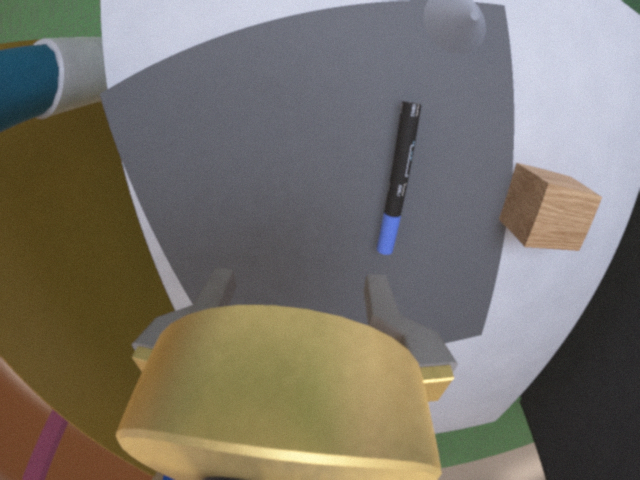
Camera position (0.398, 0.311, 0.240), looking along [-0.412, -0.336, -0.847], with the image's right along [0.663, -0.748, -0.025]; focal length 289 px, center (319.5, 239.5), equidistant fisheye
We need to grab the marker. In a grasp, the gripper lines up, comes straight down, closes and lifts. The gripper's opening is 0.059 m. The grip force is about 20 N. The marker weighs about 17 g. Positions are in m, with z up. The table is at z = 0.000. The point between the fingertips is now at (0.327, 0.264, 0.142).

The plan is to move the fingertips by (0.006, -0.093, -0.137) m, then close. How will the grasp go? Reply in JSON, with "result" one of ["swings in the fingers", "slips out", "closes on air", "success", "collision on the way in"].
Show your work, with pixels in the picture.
Open fingertips: (360, 235) and (419, 237)
Their height above the table: 0.005 m
Way in: clear.
The fingers overlap it by 0.011 m from their tips.
Width at the pads: 0.015 m
Once gripped, the pads press on it head-on.
Weight: about 17 g
Center of mass: (398, 183), 0.056 m horizontally from the middle of where it's gripped
The pads can hold that.
Answer: {"result": "success"}
